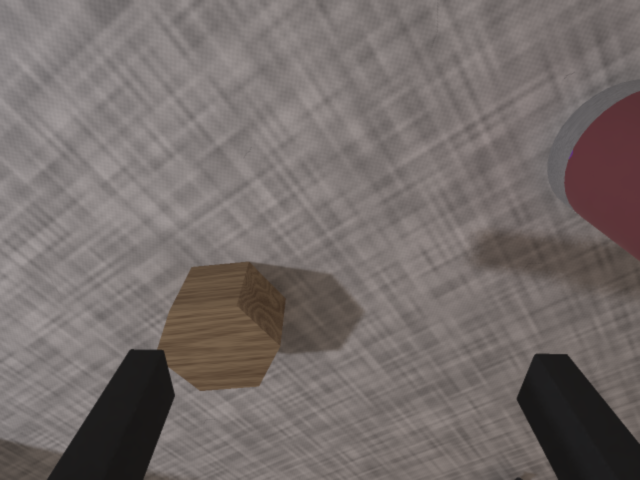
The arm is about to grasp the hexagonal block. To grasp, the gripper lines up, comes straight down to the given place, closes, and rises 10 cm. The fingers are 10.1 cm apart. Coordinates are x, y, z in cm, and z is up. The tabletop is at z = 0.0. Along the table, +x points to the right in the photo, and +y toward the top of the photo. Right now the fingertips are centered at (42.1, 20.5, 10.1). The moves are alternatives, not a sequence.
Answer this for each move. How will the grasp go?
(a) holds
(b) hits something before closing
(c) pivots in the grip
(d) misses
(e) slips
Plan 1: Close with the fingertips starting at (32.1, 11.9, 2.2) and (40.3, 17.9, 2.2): a
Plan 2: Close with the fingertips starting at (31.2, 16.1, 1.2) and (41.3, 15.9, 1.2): a
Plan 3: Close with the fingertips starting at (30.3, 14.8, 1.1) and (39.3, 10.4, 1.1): e
